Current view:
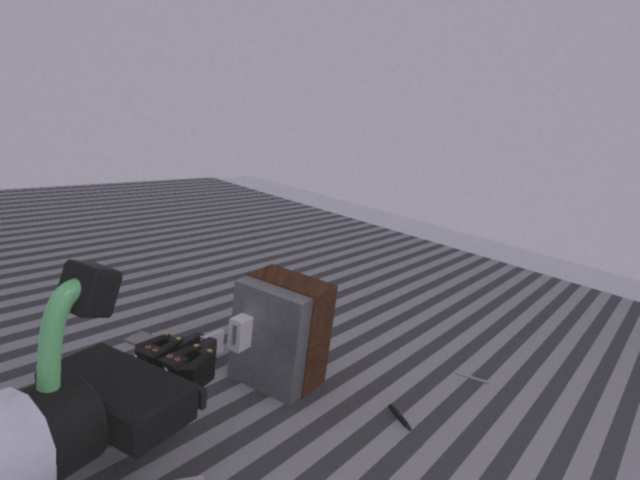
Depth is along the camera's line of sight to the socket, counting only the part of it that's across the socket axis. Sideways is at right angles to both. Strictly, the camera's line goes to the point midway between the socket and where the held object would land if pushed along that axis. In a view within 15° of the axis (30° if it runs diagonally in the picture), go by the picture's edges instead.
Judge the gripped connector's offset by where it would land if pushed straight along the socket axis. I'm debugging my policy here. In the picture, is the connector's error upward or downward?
Upward
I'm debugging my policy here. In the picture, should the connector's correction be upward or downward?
Downward
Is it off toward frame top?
Yes
